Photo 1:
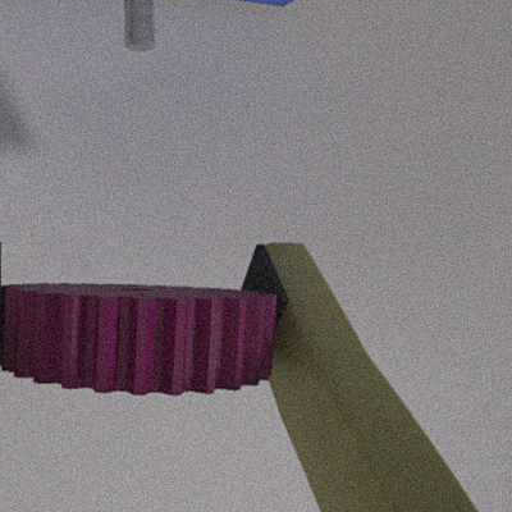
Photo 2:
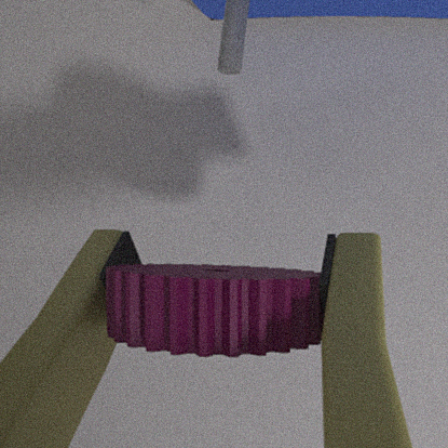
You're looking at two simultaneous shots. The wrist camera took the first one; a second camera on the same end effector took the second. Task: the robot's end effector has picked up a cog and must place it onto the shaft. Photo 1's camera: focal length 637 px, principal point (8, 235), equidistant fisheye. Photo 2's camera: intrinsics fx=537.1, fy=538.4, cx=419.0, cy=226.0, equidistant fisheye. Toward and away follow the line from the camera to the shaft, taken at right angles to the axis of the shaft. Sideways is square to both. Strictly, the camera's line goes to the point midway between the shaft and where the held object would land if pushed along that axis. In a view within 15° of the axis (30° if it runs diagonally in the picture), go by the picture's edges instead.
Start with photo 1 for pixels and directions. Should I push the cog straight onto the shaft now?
Yes. It's lined up and straight, so slide it straight on.
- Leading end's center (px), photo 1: (138, 289)
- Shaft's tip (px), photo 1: (140, 47)
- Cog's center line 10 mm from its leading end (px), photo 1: (135, 349)
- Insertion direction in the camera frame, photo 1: [0.03, -1.00, 0.03]
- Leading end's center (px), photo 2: (217, 270)
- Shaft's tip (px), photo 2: (229, 71)
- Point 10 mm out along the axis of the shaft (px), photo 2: (224, 117)
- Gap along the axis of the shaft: 41.4 mm
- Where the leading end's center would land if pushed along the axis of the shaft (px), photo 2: (229, 71)
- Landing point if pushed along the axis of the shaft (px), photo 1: (140, 47)
